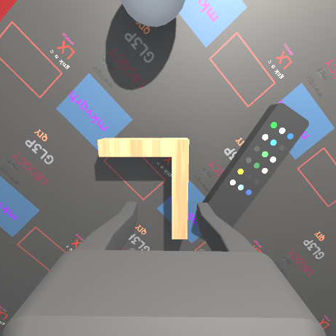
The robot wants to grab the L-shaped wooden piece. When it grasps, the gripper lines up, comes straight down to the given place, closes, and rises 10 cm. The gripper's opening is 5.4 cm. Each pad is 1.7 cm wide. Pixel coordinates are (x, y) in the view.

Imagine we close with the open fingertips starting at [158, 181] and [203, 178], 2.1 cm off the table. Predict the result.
It's held firmly, and lifts cleanly.
